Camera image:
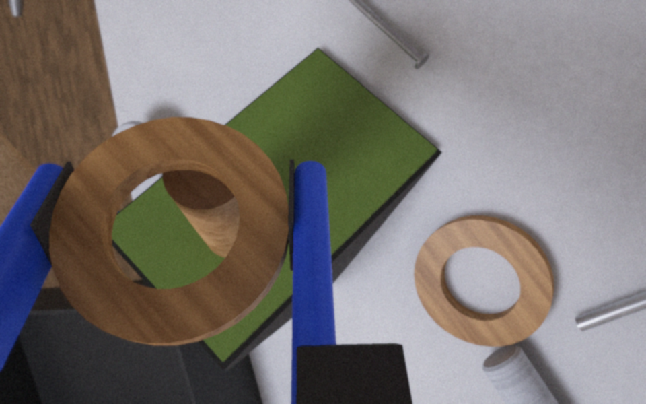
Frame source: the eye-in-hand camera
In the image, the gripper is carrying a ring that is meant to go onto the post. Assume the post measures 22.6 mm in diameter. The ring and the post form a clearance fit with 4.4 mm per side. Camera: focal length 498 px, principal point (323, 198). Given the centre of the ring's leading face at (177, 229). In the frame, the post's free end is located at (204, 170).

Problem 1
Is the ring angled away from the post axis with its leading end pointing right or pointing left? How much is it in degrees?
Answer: 0°
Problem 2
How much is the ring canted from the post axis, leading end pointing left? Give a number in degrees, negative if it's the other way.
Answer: 0
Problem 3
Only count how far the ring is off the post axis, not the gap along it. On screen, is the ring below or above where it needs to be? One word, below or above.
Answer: below
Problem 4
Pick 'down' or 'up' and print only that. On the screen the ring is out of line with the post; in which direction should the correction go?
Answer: up
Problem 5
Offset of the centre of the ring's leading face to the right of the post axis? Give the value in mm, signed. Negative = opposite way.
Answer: -3
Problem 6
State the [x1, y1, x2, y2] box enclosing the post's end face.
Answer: [162, 133, 246, 209]
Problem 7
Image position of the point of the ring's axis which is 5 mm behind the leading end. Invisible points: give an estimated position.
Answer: (172, 222)
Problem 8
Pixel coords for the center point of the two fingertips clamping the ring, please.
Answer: (186, 185)
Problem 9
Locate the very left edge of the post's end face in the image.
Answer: (162, 169)
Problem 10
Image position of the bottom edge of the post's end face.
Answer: (201, 209)
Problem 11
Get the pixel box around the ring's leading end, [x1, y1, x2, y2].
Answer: [63, 130, 289, 344]
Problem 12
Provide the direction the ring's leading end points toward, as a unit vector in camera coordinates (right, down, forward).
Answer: [-0.02, 0.36, 0.93]
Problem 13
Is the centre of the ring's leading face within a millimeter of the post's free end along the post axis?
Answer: No
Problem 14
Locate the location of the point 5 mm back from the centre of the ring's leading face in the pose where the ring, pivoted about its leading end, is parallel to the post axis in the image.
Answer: (172, 223)
